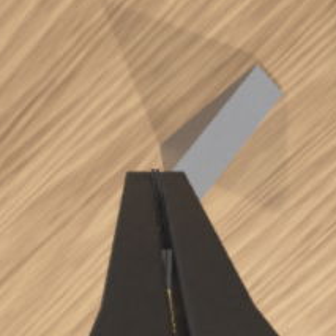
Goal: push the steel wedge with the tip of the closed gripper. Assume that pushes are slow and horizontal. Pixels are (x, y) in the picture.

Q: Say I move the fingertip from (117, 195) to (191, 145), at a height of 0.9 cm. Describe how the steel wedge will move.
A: It slides along with almost no turn.
